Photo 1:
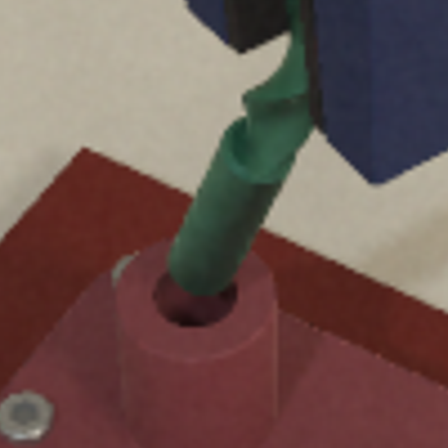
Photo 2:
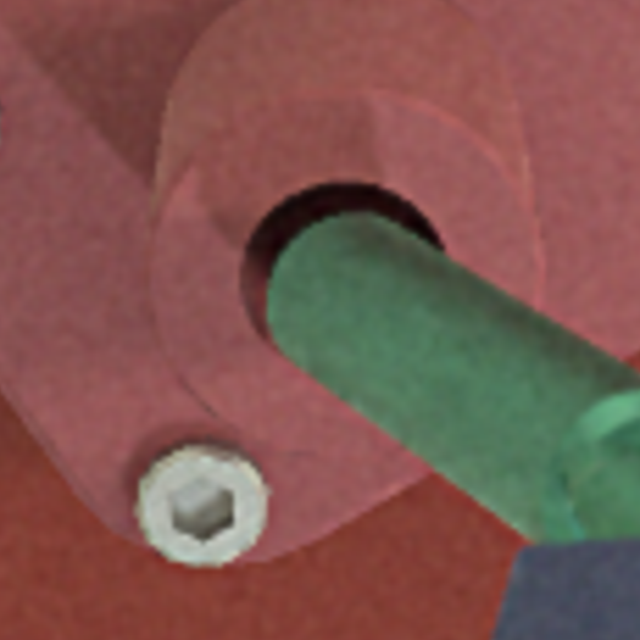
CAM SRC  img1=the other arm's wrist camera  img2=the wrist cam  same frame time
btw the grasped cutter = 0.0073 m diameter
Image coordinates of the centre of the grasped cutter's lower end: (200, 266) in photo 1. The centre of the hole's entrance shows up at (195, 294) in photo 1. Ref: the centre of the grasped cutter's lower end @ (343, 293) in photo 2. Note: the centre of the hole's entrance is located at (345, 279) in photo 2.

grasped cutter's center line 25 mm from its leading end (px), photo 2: (583, 454)
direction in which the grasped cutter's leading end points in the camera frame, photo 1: [-0.25, 0.39, 0.89]
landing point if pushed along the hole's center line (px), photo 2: (343, 262)
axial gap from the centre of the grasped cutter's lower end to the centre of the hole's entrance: 4.2 mm
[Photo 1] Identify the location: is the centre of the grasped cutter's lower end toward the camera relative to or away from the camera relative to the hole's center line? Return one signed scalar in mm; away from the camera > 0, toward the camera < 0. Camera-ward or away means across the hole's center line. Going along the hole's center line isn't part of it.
0.4
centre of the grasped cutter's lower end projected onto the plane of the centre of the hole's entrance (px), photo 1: (201, 291)
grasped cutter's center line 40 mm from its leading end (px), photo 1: (283, 100)
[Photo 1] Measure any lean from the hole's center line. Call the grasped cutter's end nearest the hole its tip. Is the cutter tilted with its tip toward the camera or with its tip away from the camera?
It's tilted 17° with its tip away from the camera.
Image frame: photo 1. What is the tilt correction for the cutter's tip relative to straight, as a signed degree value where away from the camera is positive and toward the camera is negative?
-17°
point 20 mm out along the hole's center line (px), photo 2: (347, 448)
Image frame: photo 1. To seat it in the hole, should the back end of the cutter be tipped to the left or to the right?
left
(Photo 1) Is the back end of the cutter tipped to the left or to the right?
right
